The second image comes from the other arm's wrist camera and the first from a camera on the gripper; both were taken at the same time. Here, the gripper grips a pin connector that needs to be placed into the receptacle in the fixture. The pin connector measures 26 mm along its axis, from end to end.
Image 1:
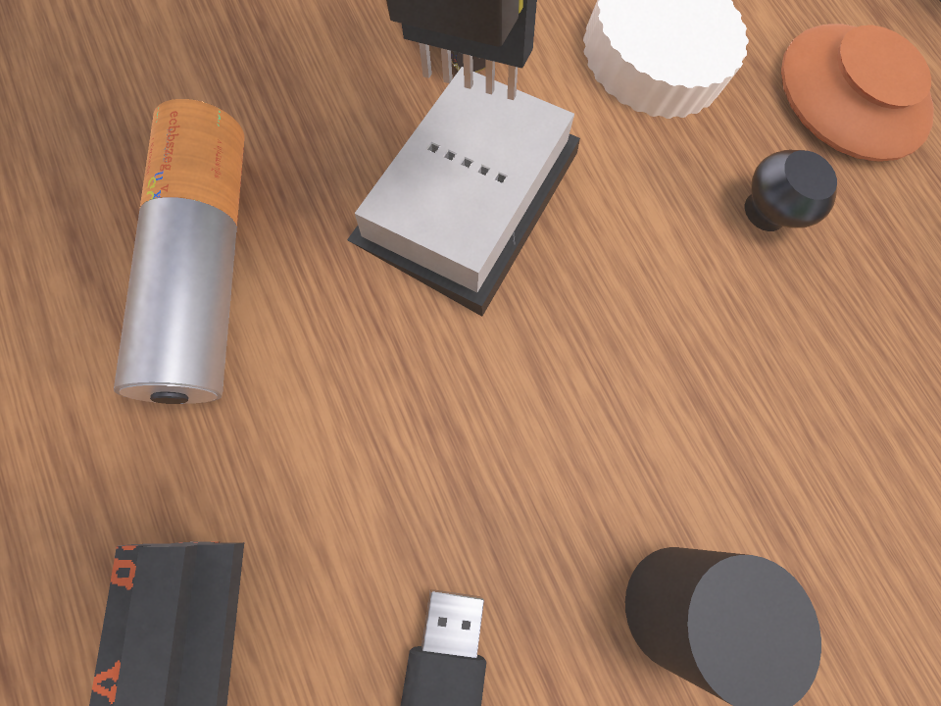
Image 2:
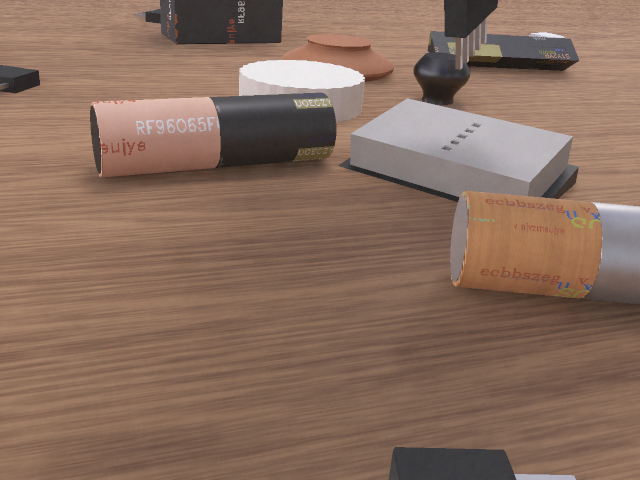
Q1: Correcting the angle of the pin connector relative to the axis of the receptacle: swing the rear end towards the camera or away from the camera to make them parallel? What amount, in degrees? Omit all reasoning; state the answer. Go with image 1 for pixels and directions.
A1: Towards, 5°

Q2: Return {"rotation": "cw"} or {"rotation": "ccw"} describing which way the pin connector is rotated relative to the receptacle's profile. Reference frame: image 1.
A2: {"rotation": "ccw"}

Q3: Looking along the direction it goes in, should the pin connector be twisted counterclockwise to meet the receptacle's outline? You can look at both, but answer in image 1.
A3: No.

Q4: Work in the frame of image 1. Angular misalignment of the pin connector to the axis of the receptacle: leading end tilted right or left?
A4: Right

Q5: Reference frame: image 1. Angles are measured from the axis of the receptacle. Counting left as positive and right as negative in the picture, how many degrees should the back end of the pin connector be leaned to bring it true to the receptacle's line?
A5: -3°

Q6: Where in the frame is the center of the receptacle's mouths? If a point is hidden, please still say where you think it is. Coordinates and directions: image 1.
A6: [466, 162]

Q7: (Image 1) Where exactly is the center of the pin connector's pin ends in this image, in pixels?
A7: [468, 86]

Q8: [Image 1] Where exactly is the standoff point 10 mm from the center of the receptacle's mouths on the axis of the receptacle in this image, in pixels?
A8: [467, 134]

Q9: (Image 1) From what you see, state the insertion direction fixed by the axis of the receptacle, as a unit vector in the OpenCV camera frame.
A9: [-0.02, 0.36, 0.93]

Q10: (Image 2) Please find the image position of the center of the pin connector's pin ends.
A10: [471, 55]

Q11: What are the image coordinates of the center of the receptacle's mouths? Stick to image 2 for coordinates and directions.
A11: [462, 136]

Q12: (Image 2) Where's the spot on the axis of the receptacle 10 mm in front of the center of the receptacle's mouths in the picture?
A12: [465, 105]

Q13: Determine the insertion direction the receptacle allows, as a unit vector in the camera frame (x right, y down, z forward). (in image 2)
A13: [0.01, 0.84, 0.54]

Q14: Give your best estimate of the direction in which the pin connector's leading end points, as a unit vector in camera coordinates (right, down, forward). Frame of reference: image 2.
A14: [0.11, 0.82, 0.57]

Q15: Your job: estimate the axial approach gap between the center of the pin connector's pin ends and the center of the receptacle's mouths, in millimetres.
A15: 25 mm

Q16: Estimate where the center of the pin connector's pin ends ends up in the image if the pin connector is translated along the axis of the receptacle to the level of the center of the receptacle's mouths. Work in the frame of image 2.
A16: [462, 135]

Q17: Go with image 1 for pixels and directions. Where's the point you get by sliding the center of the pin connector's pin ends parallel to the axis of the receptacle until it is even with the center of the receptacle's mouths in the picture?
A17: [467, 162]

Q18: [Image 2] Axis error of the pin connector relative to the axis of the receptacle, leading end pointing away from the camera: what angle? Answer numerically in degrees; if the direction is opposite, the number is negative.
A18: 3

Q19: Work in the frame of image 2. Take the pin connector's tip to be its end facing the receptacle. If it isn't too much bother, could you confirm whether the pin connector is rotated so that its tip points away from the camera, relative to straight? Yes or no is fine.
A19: Yes
